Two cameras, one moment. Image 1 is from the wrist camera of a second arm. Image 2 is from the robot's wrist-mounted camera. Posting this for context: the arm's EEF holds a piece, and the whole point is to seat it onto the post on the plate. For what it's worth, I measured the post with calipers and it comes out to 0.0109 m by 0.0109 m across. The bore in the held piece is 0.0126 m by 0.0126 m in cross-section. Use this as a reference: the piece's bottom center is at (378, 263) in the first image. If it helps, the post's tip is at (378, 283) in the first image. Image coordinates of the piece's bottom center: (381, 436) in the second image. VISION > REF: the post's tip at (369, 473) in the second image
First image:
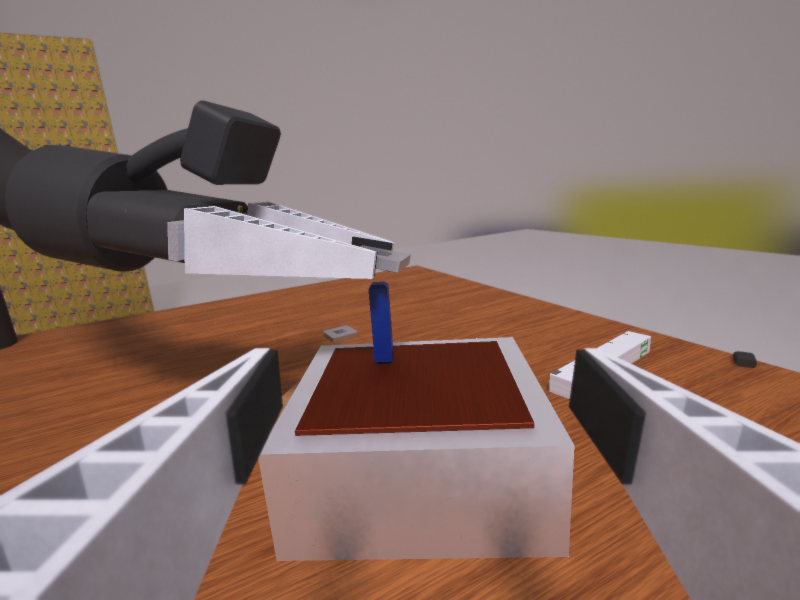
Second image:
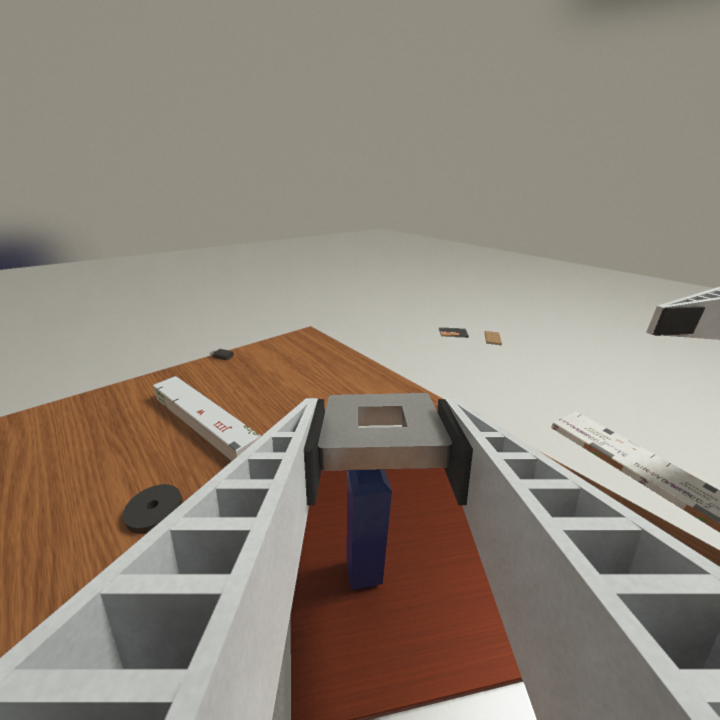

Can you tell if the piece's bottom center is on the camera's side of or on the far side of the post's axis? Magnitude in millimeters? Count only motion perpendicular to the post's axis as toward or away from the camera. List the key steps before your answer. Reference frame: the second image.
The second image: bottom at (381, 436), post at (369, 473)
The first image: bottom at (378, 263), post at (378, 283)
Let g be the gap along the axis, d the offset away from the second image's camera, and s the offset to the right in the second image
s ≈ 2.8 mm
In the second image it looks 9.9 mm out along the axis: 0.68 g + 0.73 d - 0.01 s = 9.9
In the first image it looks 11.2 mm out along the axis: 0.97 g - 0.08 d - 0.22 s = 11.2
Solving: g = 12.4 mm, d = 2.1 mm
So: 2.1 mm to the far side
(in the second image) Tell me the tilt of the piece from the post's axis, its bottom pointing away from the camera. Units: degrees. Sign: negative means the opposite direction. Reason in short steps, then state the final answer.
If it were straight, the piece would be seen about 49° from end-on
It's seen about 60° from end-on
Its back end leans 60 - 49 = 11° away from the camera, so its bottom points towards the camera
So: -11
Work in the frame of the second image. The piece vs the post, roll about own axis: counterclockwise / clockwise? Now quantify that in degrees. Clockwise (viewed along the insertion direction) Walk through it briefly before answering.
Across its bottom, its midline runs from (325, 437) to (437, 435)
Matched to the post, that would run from (325, 442) to (434, 430)
So it's rolled about 10° clockwise
So: 10° clockwise
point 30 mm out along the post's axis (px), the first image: (374, 232)
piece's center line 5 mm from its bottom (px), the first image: (379, 254)
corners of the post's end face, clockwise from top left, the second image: (355, 466), (378, 463), (383, 481), (359, 484)
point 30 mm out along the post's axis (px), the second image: (373, 385)
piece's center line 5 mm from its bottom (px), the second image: (381, 419)
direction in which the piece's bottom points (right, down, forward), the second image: [0.02, 0.96, 0.29]
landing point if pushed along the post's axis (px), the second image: (379, 468)
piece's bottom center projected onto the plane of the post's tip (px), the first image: (380, 284)
